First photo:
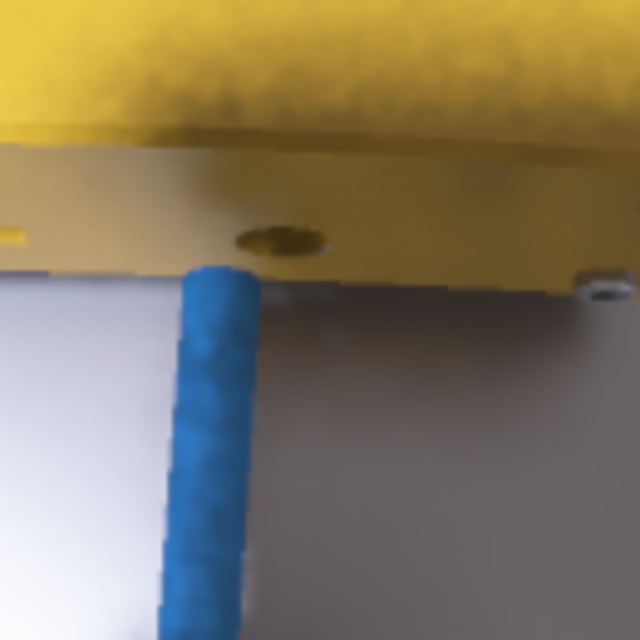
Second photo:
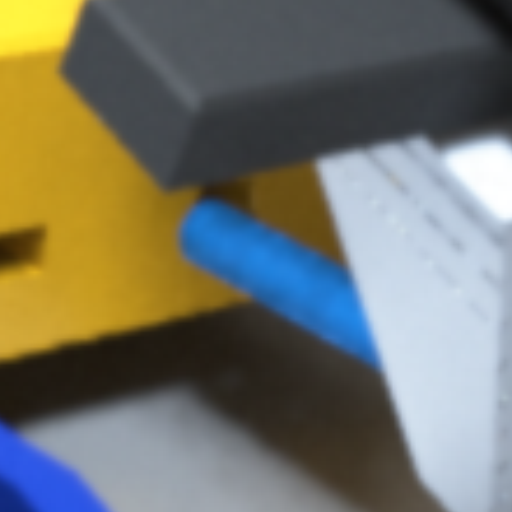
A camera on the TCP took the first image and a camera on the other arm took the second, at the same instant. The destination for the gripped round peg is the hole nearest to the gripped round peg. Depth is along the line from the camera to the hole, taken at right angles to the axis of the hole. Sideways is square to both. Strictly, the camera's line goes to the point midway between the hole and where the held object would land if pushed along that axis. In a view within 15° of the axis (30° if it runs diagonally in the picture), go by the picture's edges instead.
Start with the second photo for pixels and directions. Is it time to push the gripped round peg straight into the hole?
No. Swing the gripped round peg's rear end 3° away from the camera, pivoting on its tip. Move the gripped round peg 2.3 mm up in the image and 3.5 mm away from the camera. Then guide it straight in.
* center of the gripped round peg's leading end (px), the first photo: [222, 279]
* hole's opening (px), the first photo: [283, 243]
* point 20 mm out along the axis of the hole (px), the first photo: [277, 526]
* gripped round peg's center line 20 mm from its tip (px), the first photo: [202, 564]
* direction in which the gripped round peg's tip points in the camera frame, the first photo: [0.07, -0.97, 0.23]
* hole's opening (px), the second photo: [224, 210]
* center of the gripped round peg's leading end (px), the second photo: [205, 231]
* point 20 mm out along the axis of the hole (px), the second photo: [384, 303]
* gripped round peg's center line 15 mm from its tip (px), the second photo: [321, 295]
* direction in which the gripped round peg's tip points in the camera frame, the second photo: [-0.57, -0.27, 0.77]
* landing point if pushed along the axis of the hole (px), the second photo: [184, 219]
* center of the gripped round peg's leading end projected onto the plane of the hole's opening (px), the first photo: [223, 241]
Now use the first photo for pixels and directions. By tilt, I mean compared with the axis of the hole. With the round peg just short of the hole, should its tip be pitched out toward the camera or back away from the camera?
Out toward the camera
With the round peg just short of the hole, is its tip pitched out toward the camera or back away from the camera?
Back away from the camera
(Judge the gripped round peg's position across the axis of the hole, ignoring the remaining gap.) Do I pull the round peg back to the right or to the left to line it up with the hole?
right
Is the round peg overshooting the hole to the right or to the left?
left
